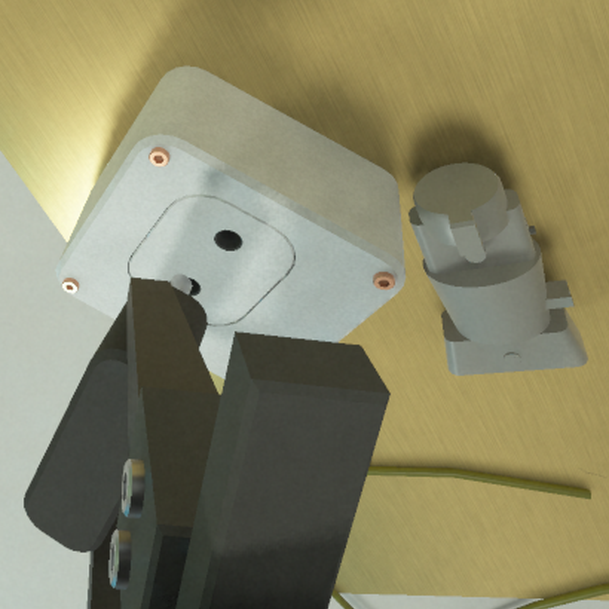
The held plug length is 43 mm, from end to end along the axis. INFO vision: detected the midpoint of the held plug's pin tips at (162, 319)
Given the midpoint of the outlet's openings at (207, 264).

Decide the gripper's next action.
Tilt the held plug's rear end 6 degrees right and 19 degrees farther from the camera, pivoting on its leading end. Turn it 8 degrees clockwise, as seen from its rear end. Move the held plug 0.64 cm right and 0.33 cm farther from the camera. Then slide it straight in.

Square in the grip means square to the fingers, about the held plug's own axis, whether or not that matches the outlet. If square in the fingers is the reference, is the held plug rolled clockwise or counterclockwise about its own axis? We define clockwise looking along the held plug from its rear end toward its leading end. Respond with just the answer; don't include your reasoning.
clockwise

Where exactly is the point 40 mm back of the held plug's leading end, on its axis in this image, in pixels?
(100, 446)

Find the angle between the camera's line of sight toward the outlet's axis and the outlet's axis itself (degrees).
46 degrees

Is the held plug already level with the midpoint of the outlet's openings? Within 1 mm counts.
no

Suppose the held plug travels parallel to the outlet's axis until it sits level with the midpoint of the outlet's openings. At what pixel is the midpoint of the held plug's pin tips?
(182, 247)
